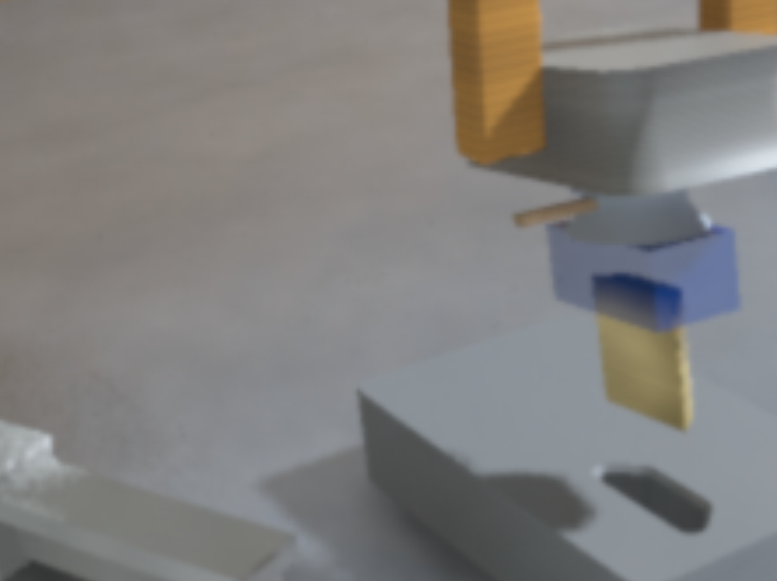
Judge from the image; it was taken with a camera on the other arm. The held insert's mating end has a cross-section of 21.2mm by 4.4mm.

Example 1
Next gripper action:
Swing the held insert's rear end 4 degrees right and 7 degrees toward the camera, pivoting on its tip. Roll it 3 degrees counterclockwise, as seen from its rear end. Move the held insert 1.9 mm toward the camera. Then slide it straight in.
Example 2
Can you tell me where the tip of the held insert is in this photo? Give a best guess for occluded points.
x=656, y=412
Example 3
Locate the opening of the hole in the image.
x=658, y=493
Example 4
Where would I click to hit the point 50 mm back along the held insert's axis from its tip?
x=622, y=76
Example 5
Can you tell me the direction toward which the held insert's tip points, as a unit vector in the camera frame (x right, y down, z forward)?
[0.08, 0.94, 0.34]
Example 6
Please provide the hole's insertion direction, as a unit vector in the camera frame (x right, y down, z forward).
[0.00, 0.89, 0.45]
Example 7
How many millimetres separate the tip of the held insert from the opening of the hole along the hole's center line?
12.8 mm
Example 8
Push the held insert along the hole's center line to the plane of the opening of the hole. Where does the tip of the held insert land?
x=658, y=487
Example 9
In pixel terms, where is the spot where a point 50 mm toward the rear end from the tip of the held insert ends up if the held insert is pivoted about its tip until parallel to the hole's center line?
x=648, y=84
